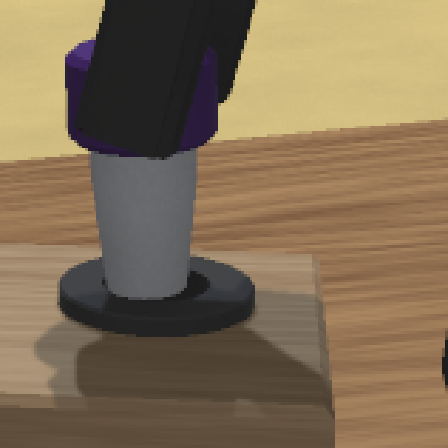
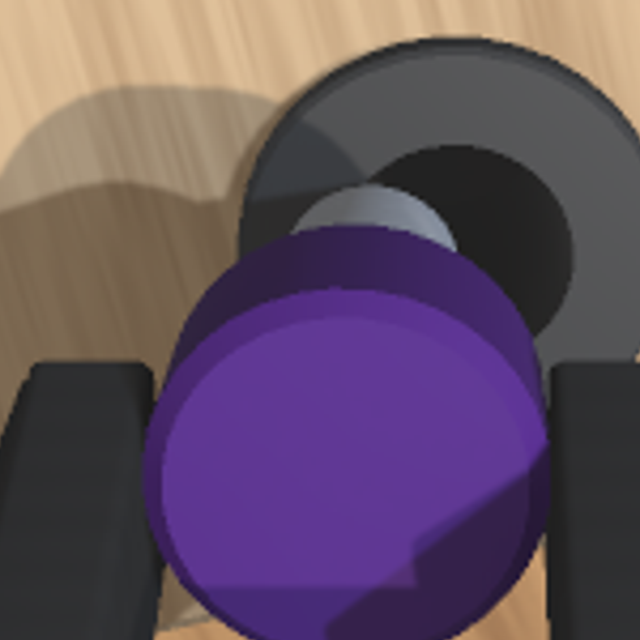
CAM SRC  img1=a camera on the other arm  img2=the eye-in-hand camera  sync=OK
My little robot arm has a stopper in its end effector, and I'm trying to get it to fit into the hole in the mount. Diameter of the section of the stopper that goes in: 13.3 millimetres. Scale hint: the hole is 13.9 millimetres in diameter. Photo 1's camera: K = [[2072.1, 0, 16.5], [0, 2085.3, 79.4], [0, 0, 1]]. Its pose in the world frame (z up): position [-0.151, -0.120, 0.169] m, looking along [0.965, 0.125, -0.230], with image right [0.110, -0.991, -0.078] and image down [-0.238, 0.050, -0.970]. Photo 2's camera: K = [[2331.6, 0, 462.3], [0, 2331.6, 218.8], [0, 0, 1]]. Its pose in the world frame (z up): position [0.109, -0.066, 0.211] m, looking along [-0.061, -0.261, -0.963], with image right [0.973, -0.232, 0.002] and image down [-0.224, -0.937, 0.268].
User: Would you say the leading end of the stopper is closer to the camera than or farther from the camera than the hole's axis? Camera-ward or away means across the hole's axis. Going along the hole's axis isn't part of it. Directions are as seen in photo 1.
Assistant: Closer

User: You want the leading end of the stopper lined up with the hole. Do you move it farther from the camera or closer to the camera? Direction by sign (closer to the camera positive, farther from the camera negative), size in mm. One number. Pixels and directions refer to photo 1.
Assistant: -4.6

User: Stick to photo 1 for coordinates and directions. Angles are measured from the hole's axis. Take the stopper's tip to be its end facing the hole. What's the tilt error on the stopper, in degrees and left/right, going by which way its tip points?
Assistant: 2.2° right

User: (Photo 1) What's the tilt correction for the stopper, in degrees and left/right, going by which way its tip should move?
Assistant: 2.2° left

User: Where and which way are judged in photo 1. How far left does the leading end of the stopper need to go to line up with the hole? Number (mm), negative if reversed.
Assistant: -1.2

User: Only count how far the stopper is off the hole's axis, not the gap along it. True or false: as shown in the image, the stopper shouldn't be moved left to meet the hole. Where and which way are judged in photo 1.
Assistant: True
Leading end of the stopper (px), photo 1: [146, 284]
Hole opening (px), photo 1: [156, 282]
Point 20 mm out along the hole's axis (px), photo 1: [158, 130]
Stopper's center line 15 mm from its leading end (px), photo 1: [143, 169]
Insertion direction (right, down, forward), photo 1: [0.00, 0.97, 0.24]
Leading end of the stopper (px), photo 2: [371, 269]
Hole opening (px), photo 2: [454, 258]
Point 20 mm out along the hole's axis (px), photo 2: [461, 401]
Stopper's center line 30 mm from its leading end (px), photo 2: [346, 487]
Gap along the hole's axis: 1.3 mm
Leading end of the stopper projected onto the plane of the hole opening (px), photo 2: [371, 261]
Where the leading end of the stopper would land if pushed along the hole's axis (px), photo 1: [146, 295]
